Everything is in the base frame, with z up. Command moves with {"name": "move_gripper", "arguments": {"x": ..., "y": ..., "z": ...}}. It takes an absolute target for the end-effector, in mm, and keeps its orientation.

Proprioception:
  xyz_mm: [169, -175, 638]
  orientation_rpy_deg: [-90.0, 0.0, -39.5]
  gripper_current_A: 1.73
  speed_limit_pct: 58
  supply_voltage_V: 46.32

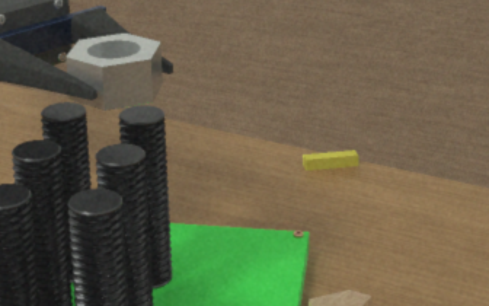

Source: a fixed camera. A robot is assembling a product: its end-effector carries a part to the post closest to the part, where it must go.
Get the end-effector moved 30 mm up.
{"name": "move_gripper", "arguments": {"x": 169, "y": -175, "z": 668}}
